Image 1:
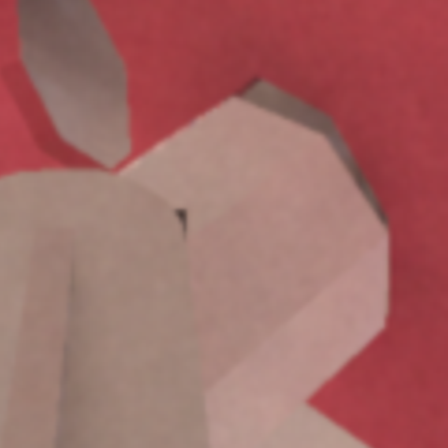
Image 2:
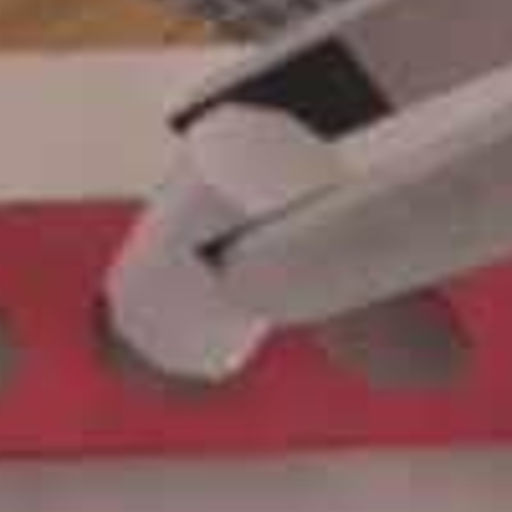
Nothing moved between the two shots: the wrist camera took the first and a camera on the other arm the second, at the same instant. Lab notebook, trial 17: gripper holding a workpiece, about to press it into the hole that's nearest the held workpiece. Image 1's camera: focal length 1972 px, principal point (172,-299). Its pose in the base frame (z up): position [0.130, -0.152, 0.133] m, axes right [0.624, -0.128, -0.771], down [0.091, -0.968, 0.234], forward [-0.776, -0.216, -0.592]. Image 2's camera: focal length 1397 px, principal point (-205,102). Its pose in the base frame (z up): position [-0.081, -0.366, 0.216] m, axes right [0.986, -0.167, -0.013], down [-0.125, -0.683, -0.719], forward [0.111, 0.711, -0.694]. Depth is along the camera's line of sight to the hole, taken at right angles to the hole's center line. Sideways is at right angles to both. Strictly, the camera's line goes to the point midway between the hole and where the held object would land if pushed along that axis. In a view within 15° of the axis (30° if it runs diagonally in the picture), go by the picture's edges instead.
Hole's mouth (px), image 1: (295,210)
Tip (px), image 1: (275,228)
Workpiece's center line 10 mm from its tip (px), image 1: (207,283)
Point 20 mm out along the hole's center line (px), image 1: (125,300)
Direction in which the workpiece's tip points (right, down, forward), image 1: [0.63, -0.28, 0.73]
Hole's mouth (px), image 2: (165,333)
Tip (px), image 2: (179,313)
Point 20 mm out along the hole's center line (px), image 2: (187,255)
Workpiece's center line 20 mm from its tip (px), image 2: (228,235)
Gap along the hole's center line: 4 mm
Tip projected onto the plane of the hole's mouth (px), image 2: (175,328)
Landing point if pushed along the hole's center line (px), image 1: (308,211)
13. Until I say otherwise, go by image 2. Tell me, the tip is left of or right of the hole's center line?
Right
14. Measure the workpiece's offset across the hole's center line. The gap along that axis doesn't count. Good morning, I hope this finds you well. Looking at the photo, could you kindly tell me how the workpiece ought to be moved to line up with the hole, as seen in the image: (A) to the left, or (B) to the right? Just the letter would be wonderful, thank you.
A
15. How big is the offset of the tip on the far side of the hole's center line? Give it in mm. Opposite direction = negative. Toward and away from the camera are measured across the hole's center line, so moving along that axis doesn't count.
1
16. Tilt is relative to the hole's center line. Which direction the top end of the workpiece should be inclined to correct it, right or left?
It should be inclined to the left.
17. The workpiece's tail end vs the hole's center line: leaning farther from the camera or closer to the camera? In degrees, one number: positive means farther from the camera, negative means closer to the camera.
5
